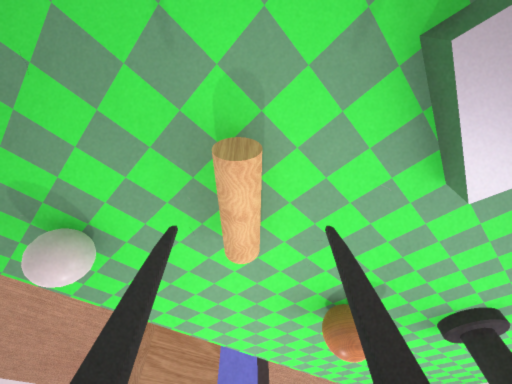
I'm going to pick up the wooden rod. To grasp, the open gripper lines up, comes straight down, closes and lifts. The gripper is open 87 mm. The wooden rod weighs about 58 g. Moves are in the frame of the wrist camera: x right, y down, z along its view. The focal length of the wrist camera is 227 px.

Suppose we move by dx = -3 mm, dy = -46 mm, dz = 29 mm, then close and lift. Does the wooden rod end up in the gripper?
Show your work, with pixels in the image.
Open fingertips: (186, 157) and (308, 158)
Their height above the table: 12 mm
Way in: clear.
The fingers overlap it by 22 mm from their tips.
Width at the pads: 33 mm
Once gripped, the pads press on it head-on.
Weight: about 58 g
Center of mass: (240, 207), 44 mm horizontally from the middle of where it's gripped
The pads can hold that.
Answer: Yes

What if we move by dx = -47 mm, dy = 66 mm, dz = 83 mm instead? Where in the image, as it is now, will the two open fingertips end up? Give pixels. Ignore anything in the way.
(158, 283) and (250, 283)

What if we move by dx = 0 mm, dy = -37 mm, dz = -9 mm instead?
(171, 163) and (330, 164)

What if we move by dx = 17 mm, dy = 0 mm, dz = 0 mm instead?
(206, 227) and (353, 227)

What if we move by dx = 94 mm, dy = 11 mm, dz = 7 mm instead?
(333, 243) and (472, 243)

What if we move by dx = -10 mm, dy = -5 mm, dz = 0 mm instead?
(160, 218) and (308, 219)

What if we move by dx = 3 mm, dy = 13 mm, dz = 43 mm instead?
(199, 236) and (312, 236)

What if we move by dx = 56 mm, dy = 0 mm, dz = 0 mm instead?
(273, 227) and (420, 227)

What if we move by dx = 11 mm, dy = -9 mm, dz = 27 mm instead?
(207, 209) and (329, 209)
